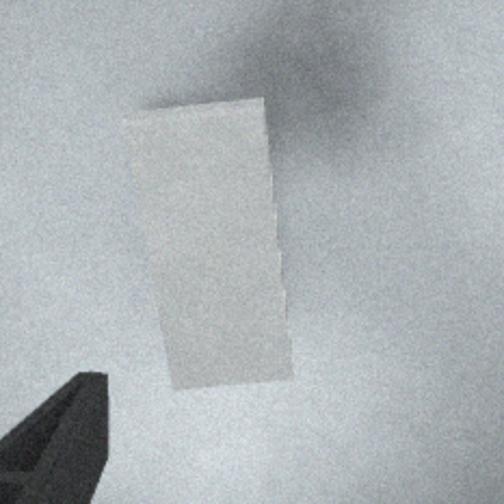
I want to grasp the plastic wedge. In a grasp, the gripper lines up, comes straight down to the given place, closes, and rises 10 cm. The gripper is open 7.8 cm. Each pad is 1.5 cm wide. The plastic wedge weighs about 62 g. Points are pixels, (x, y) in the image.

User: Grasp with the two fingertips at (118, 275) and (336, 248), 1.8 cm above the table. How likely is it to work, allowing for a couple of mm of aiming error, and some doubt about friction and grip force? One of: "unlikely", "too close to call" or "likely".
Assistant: unlikely
